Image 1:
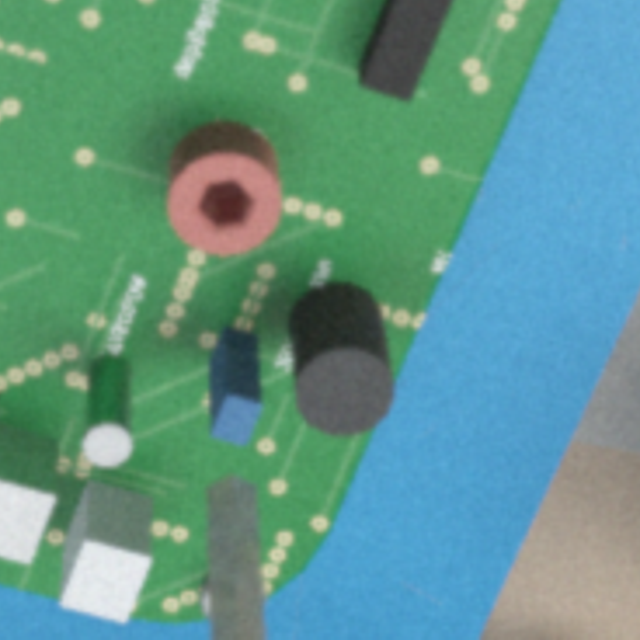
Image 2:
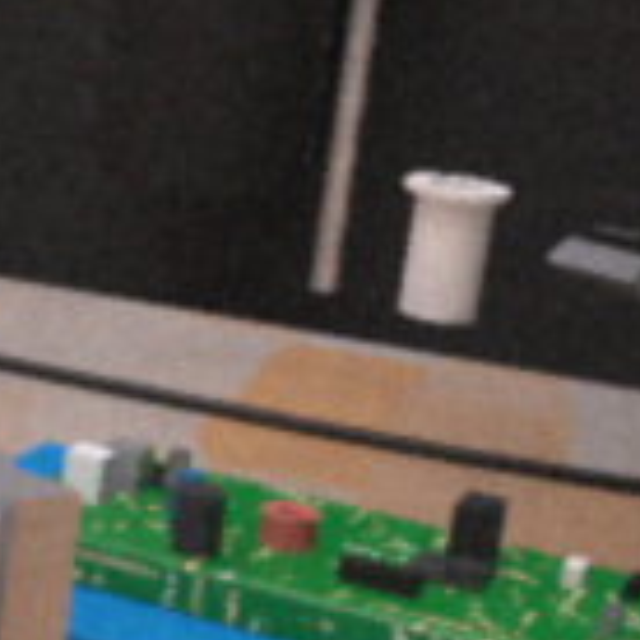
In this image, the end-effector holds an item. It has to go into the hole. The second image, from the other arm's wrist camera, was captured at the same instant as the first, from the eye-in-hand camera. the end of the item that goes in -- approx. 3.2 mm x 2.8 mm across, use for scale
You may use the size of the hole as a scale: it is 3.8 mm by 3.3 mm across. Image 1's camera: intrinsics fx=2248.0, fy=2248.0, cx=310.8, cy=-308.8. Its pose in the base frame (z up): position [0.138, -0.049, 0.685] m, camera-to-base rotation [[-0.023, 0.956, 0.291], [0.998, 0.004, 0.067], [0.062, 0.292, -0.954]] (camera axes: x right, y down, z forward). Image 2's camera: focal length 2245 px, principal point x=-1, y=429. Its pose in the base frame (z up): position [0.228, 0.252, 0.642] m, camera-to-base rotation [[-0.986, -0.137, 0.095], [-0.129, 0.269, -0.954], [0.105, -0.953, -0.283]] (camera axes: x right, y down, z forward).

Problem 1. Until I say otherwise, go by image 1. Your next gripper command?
Twist the item 21° clockwise, as seen from its back end. Then slide it straight in.
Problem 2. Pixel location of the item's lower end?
x=231, y=496
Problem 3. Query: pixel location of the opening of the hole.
x=224, y=205
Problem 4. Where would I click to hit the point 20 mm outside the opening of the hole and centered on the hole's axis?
x=233, y=376
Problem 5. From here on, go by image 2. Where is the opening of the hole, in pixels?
x=291, y=510
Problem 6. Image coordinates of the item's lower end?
x=322, y=290
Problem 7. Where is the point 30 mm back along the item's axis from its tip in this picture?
x=356, y=66
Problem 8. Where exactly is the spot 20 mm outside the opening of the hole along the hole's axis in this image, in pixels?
x=312, y=370
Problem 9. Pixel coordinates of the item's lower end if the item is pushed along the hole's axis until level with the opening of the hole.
x=289, y=509
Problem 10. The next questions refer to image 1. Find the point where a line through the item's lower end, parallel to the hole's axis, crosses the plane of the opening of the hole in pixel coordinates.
x=218, y=207
